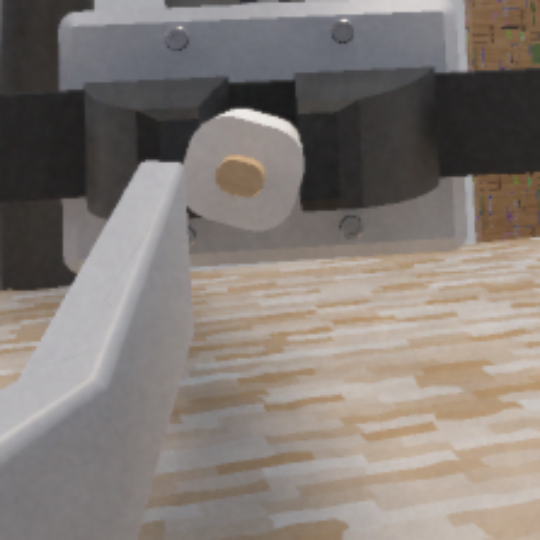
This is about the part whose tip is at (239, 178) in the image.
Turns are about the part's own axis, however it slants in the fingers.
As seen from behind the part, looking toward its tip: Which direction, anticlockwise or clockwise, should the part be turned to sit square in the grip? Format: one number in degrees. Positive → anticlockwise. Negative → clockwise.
-18.6
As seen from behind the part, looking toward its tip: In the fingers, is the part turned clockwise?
no
